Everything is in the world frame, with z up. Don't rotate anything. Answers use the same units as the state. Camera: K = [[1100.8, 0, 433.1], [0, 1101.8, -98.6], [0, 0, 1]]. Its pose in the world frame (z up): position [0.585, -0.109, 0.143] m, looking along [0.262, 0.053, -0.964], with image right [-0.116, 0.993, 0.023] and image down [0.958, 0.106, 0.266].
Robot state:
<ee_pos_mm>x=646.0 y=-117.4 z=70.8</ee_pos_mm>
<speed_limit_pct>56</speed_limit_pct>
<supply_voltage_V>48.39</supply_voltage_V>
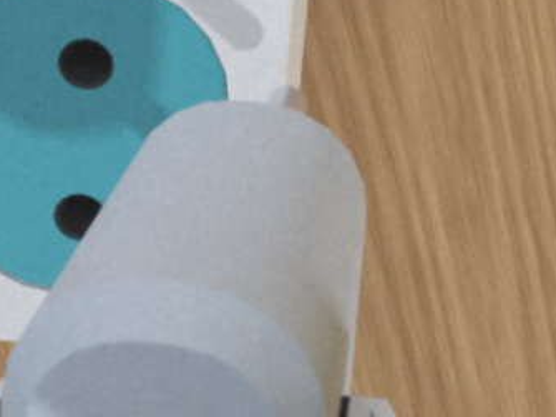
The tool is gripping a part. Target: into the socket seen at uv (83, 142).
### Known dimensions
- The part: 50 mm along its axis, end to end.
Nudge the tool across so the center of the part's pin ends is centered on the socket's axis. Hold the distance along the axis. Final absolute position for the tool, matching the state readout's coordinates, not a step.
x=646.8 y=-140.3 z=70.8

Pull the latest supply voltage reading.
48.39 V
